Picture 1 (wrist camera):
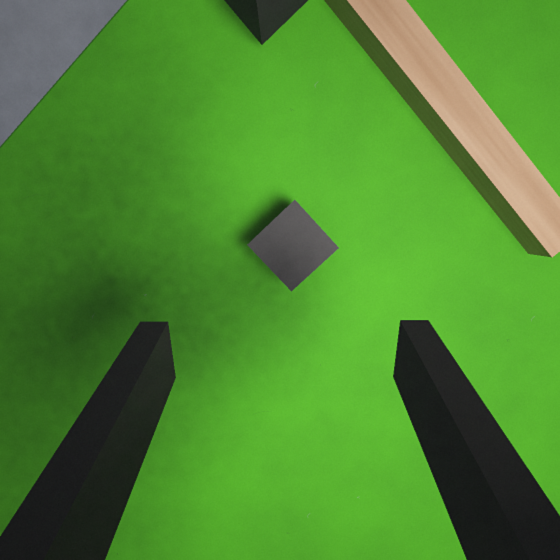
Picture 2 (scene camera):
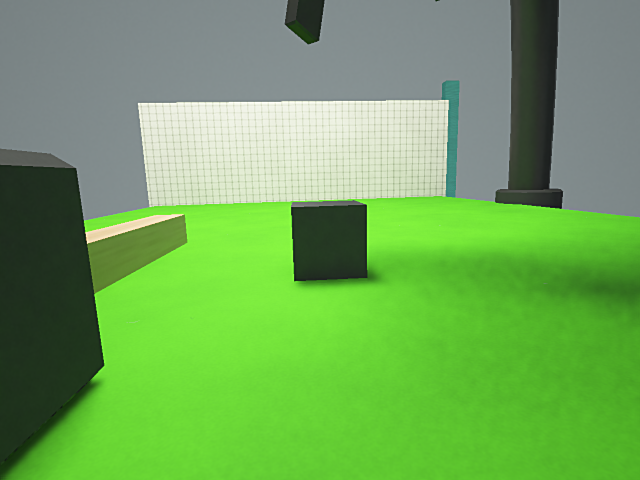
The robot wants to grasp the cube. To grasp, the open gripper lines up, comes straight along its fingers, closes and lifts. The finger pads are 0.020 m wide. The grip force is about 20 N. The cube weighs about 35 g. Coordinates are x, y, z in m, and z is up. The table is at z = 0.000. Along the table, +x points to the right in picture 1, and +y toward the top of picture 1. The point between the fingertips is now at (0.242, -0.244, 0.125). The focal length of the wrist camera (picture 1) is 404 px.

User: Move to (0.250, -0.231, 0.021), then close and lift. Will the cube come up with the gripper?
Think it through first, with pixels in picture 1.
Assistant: Open fingertips: (236, 267) and (358, 267)
Their height above the table: 0.021 m
Way in: clear.
The fingers overlap it by 0.015 m from their tips.
They meet a corner or a slope.
That's too steep for friction to hold.
Answer: No
